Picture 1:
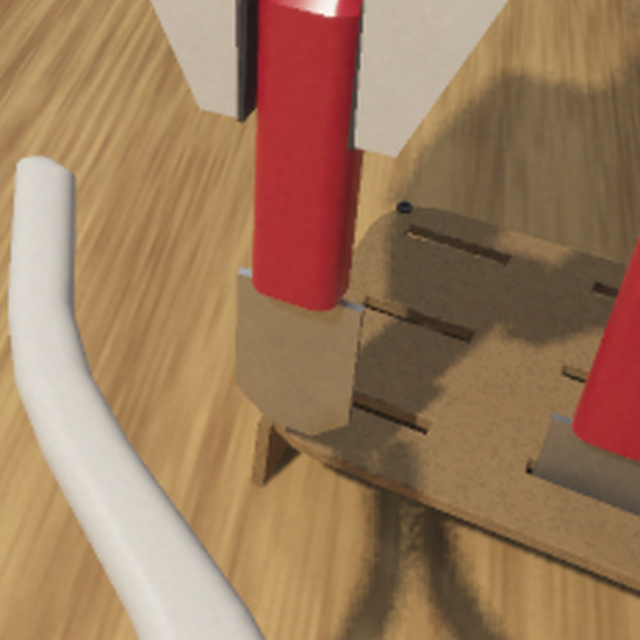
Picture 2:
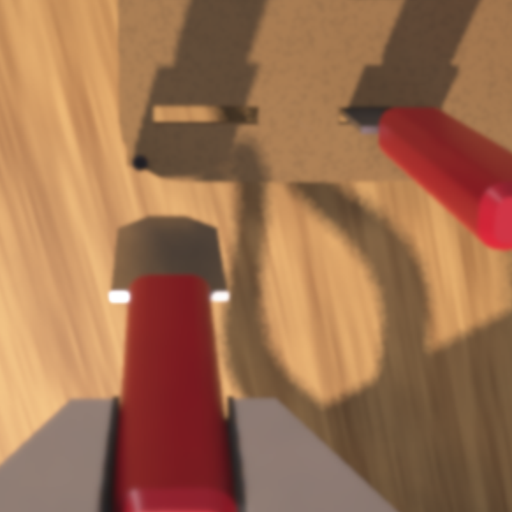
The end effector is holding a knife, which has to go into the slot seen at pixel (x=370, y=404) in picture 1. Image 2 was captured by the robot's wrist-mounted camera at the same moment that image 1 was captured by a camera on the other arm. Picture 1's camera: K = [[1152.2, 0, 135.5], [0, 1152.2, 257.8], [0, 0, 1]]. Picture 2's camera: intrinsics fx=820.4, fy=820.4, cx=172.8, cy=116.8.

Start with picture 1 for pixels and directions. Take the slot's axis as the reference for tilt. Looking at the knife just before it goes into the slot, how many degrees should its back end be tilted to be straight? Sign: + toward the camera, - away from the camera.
-4°
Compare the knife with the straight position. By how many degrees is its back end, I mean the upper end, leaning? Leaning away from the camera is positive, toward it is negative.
-4°
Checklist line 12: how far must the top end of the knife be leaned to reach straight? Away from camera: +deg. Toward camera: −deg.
4°
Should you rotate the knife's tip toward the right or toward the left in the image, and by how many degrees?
Toward the left, 2°
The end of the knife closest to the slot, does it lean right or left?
It leans right.
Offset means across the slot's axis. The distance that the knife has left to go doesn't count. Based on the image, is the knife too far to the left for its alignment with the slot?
Yes
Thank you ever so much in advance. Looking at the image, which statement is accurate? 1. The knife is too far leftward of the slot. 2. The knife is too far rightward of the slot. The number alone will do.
1
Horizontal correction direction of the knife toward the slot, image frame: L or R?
R
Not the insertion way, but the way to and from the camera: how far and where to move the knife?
20.7 mm farther from the camera
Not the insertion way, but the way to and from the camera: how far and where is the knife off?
20.7 mm too close to the camera
